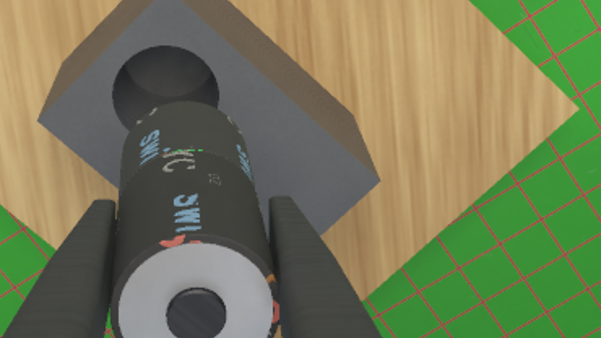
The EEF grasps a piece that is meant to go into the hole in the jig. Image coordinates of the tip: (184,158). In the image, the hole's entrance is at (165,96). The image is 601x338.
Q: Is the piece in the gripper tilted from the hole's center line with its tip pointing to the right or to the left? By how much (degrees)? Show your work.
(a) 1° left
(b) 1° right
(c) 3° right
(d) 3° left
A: Tip at (184,158)
50 mm back along its center line: (196,312)
If it were straight, that would be at (178,312)
The difference has a component of 17.2 px to the right
At about 6.64 px/mm, that's 17.2 / 6.64 = 2.6 mm
Its tail end leans asin(2.6 / 50) = 3° that way, so its tip points to the left
Answer: d
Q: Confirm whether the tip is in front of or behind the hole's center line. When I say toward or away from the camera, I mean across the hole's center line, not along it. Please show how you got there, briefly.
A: Tip at (184,158), hole at (165,96)
Gap along the axis ≈ 37.5 mm
Pushed straight in, it lands at (187,89)
Its miss has a component of 8.5 px toward the viewer
Scale that way ≈ 3.75 px/mm
Offset = 8.5 / 3.75 = 2.3 mm
Answer: In front
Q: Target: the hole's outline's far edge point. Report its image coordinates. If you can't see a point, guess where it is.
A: (162,145)
